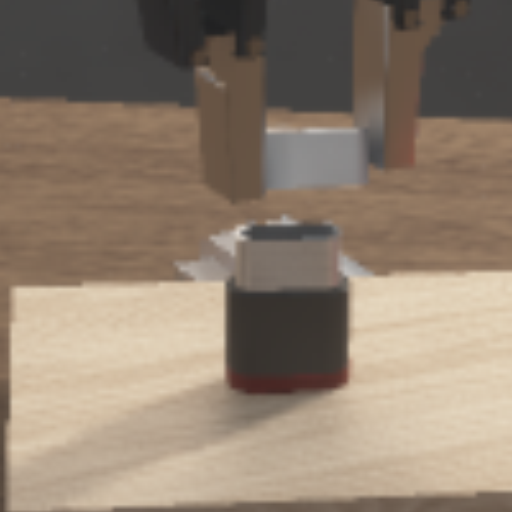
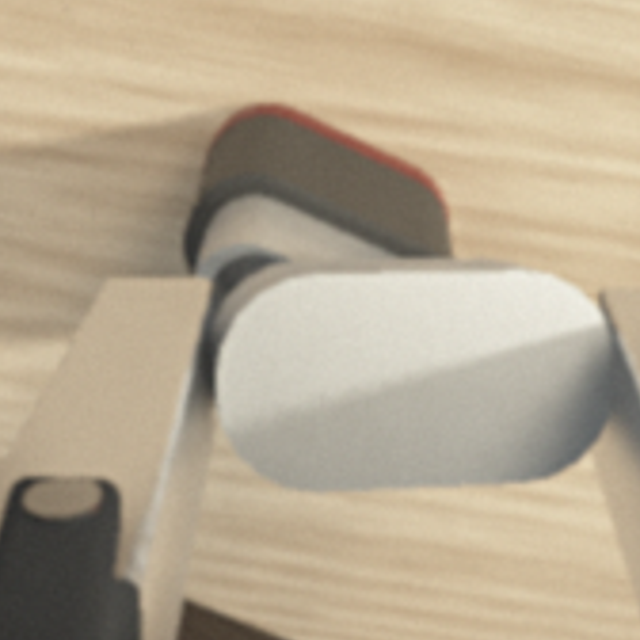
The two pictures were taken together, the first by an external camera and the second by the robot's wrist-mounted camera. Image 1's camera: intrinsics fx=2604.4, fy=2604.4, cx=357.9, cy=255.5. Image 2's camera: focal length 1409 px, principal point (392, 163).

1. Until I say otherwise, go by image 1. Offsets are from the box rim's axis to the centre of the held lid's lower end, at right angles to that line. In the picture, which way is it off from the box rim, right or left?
right
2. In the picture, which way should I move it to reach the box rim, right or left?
left
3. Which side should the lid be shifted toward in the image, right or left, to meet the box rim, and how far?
Left, 4.7 mm
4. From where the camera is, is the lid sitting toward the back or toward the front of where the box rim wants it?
back
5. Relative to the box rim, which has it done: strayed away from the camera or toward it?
away
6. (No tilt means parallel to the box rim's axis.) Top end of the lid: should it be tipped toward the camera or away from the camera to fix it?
toward
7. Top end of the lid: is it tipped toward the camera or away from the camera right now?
away
